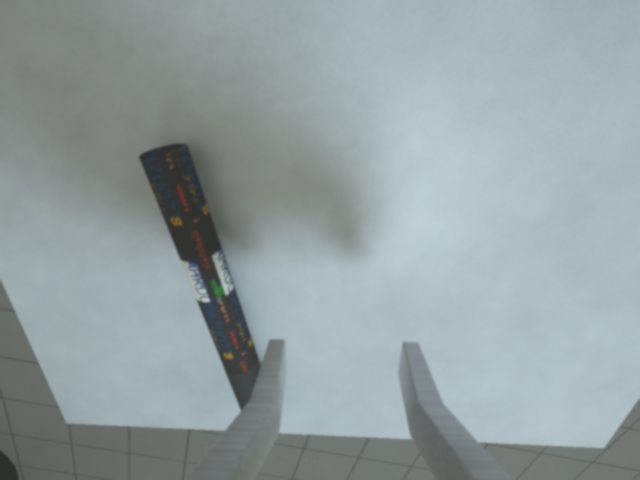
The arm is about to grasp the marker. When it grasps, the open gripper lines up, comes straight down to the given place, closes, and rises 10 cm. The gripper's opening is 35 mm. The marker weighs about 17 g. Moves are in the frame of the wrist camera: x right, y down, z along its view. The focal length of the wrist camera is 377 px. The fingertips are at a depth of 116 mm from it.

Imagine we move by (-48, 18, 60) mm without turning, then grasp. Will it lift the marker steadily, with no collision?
Yes.
